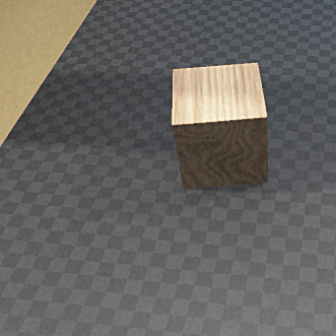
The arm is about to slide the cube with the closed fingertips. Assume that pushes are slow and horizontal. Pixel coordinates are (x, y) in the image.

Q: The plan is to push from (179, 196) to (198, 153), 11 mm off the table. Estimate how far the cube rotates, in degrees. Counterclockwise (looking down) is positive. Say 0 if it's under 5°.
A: -30
